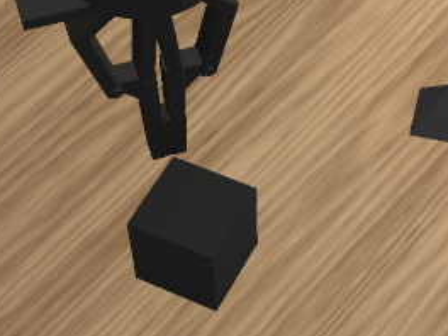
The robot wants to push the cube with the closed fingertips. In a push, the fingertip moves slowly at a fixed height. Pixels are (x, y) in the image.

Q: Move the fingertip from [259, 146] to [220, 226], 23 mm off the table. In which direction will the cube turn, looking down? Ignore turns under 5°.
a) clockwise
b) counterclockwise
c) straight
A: a
